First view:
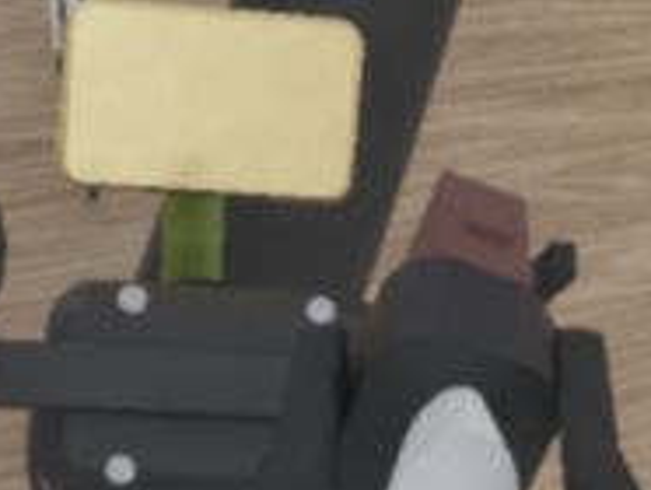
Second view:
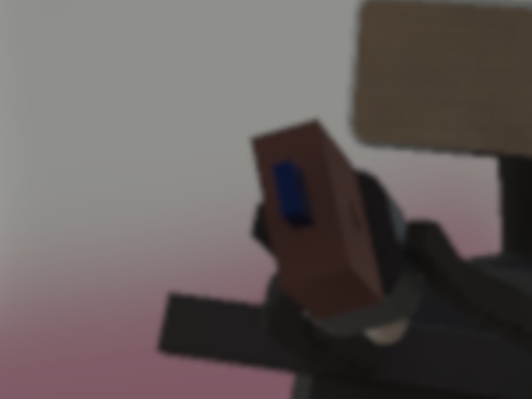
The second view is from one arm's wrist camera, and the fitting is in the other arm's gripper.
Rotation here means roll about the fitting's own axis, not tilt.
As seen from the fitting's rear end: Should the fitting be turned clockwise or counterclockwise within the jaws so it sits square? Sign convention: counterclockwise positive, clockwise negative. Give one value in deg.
22
